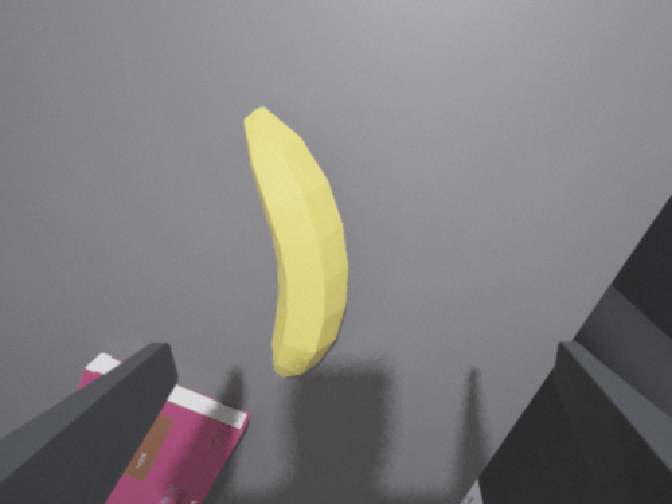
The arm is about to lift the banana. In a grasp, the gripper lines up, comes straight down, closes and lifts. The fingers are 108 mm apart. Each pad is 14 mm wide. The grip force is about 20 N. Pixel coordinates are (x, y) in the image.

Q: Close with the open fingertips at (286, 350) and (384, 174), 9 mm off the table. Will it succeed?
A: No.
